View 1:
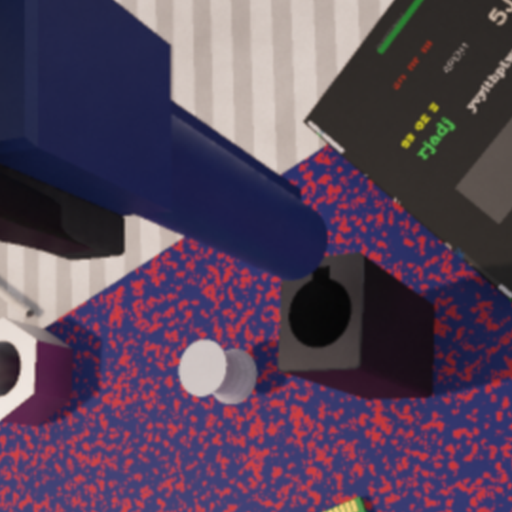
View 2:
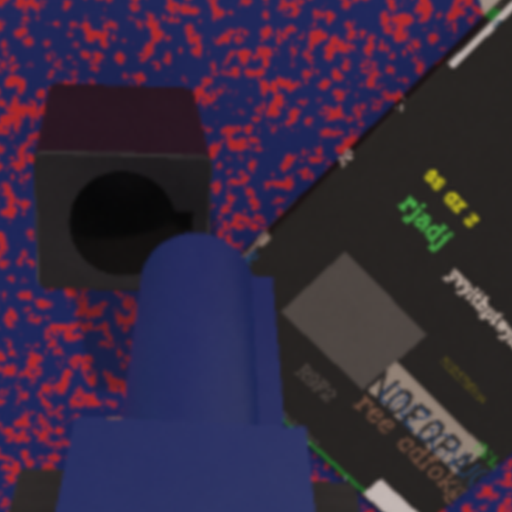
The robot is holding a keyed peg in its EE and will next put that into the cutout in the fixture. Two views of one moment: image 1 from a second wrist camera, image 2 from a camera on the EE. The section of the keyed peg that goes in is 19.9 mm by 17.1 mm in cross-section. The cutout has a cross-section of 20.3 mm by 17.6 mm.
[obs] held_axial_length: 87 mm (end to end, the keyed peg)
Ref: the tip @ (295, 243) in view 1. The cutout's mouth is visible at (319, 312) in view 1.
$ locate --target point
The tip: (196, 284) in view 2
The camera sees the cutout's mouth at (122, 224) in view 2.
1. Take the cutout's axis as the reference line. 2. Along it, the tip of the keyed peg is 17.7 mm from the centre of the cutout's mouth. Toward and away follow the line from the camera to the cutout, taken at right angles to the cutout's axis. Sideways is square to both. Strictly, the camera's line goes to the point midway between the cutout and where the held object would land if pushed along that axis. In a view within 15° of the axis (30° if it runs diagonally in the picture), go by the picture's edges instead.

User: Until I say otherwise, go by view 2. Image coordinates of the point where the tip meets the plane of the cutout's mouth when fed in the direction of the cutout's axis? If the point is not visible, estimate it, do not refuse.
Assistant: (190, 245)
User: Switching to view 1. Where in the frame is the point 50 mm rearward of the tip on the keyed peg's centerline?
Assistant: (152, 165)
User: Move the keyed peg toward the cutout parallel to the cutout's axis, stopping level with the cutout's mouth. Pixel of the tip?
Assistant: (332, 266)
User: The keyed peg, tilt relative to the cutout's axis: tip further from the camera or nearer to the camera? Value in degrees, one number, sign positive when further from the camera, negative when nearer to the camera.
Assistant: +5
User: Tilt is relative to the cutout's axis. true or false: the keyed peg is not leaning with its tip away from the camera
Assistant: false
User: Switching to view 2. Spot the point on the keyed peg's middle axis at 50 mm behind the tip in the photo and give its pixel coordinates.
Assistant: (188, 460)
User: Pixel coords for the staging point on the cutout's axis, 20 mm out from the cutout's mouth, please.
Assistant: (123, 268)
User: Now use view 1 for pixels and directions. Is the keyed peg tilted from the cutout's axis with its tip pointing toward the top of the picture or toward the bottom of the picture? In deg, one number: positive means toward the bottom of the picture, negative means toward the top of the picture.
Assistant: -2
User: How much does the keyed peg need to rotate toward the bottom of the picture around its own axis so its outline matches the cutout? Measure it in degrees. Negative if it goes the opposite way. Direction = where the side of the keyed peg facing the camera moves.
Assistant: 0
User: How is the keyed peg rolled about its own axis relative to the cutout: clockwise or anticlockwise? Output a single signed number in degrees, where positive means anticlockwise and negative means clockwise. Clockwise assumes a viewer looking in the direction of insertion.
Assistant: 0
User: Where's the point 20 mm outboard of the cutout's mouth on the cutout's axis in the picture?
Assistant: (275, 290)
